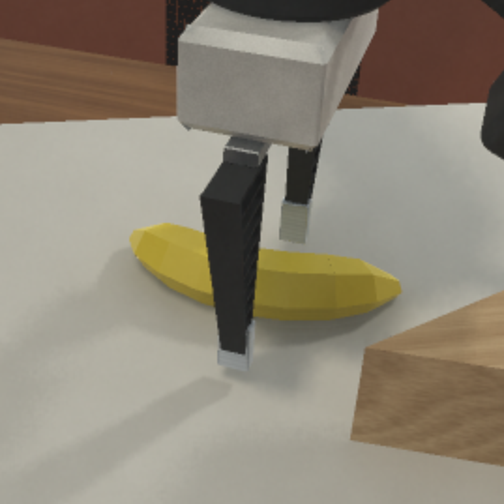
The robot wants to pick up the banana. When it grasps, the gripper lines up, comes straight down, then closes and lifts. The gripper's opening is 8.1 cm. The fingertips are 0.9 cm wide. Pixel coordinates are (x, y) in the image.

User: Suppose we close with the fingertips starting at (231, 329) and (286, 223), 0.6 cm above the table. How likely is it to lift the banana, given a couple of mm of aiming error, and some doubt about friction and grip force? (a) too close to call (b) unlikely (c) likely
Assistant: c
